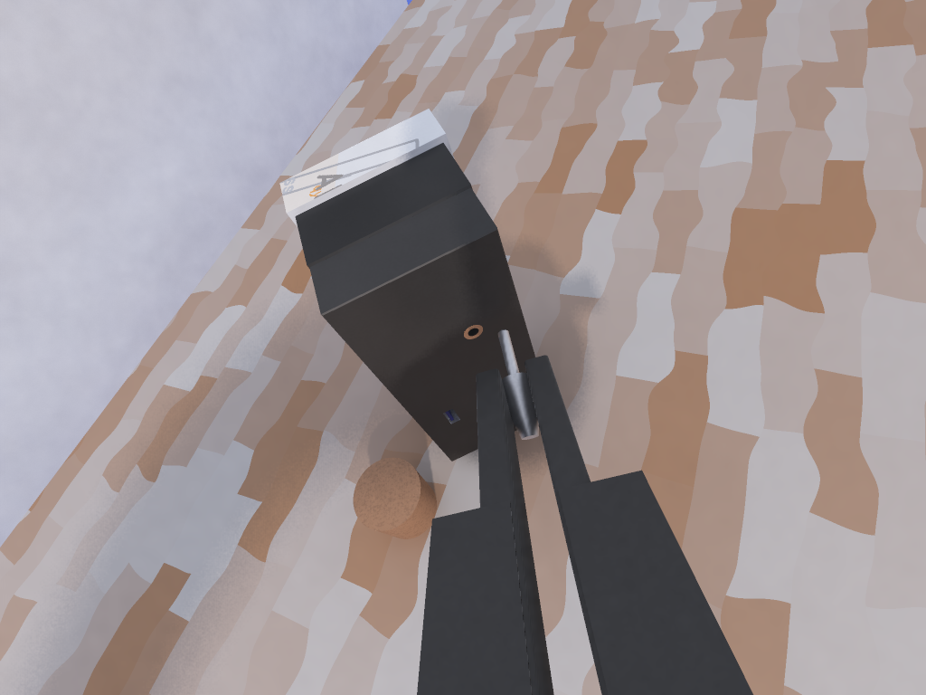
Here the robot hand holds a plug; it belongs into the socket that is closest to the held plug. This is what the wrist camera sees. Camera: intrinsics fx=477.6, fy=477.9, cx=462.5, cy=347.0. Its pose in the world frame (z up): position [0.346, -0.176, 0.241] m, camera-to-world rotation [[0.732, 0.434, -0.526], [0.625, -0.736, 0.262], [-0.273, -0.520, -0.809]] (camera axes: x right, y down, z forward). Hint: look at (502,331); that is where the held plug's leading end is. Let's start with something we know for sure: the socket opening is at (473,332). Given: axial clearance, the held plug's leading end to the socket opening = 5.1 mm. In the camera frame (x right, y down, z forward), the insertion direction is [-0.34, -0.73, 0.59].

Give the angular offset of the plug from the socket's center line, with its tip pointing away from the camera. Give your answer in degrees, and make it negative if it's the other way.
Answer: -13

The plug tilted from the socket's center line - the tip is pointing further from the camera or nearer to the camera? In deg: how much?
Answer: 13° nearer

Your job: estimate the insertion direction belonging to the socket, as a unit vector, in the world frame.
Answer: [-0.88, 0.48, 0.00]

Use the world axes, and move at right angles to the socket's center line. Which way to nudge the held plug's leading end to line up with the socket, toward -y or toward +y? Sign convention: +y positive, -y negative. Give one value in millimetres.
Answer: -8.4

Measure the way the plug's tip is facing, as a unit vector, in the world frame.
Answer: [-0.74, 0.64, 0.22]

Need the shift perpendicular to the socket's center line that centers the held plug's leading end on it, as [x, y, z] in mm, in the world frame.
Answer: [-4.6, -8.4, 0.4]

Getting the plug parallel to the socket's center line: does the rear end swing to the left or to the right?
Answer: right

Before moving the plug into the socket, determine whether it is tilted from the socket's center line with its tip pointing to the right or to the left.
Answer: right

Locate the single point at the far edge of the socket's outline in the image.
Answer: (475,335)

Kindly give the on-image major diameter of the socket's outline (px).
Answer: 12

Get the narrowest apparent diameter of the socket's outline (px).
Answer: 7

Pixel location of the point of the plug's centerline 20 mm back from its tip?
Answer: (516,382)

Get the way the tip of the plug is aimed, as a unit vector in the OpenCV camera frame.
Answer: [-0.20, -0.91, 0.37]

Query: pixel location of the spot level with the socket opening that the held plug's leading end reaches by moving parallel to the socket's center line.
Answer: (497,321)
